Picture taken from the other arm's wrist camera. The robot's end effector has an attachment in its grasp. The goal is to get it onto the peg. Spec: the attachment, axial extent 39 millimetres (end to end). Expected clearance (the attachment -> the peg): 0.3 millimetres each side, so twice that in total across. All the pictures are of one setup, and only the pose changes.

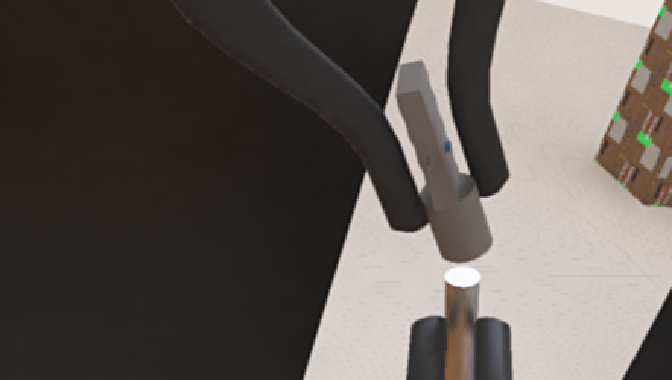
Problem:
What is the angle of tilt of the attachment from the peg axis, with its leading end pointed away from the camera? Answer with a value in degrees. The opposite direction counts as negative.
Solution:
6.8

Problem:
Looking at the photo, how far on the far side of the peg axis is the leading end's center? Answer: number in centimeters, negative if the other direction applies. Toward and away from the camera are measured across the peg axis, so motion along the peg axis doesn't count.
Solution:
0.13
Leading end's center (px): (466, 246)
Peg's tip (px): (462, 276)

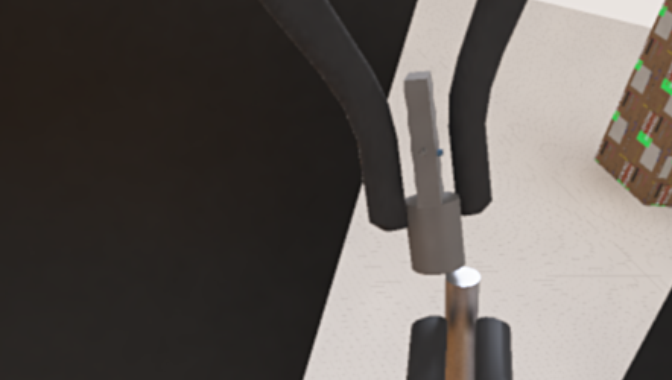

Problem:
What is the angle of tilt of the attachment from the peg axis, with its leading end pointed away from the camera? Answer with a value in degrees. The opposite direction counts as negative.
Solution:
-12.4

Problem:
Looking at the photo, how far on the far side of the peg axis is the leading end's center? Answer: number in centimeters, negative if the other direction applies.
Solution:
0.09
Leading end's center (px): (438, 266)
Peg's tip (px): (462, 276)
